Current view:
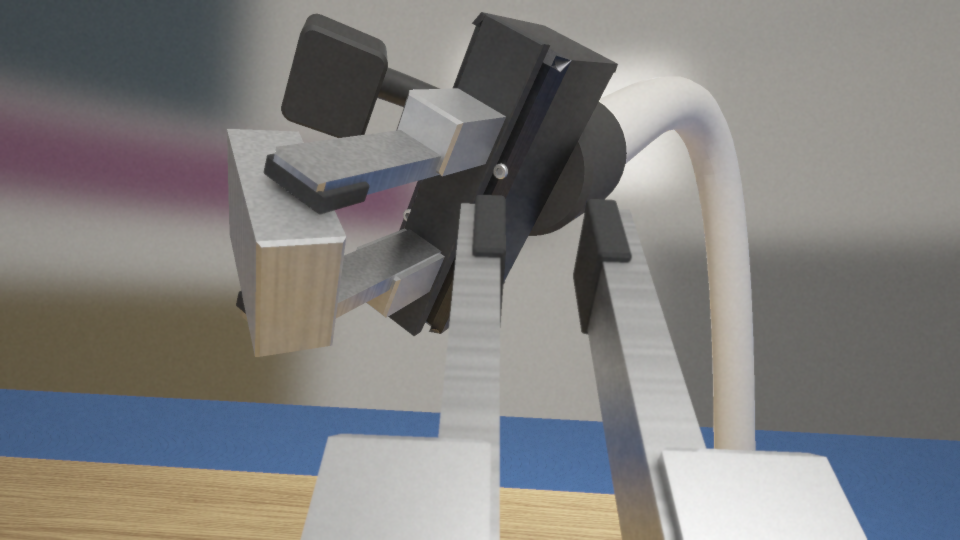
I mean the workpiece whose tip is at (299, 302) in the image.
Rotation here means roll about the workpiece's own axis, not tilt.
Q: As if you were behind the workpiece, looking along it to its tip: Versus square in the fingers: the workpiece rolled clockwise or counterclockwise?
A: Clockwise
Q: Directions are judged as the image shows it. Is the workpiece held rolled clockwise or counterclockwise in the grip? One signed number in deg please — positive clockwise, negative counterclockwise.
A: -8.9
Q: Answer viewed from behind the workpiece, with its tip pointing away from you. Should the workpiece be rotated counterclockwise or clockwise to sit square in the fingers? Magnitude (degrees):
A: 8.9 deg counterclockwise
